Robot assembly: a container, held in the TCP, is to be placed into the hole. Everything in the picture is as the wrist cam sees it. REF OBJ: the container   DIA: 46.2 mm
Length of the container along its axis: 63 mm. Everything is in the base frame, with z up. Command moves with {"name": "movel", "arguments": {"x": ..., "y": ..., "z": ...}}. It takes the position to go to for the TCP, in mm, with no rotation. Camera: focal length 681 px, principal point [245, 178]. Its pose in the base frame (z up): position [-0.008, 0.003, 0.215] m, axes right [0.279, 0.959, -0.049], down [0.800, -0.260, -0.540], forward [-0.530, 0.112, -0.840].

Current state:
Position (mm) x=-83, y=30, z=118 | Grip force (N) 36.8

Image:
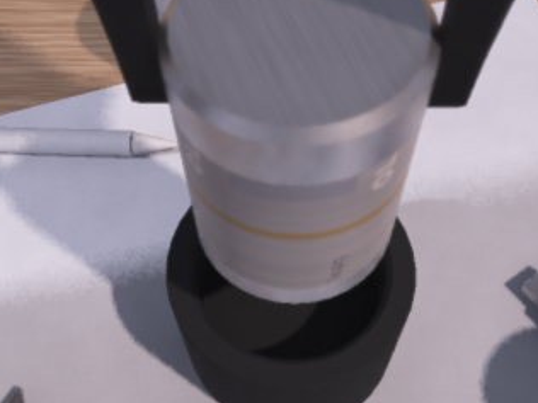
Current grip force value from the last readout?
36.8 N
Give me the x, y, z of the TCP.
x=-83, y=30, z=118
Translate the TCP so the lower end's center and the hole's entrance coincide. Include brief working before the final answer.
Now at x=-83, y=30, z=118
Move by x=-1, y=-1, z=-27
x: -83 - 1 = -84
y: 30 - 1 = 29
z: 118 - 27 = 91
Answer: {"name": "movel", "arguments": {"x": -84, "y": 29, "z": 91}}
